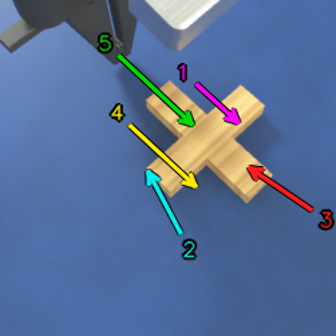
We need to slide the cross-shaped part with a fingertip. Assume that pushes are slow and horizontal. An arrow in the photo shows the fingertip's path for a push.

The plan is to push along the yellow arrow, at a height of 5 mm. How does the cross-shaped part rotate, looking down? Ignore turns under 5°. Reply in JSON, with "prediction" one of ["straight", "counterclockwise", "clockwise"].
{"prediction": "counterclockwise"}
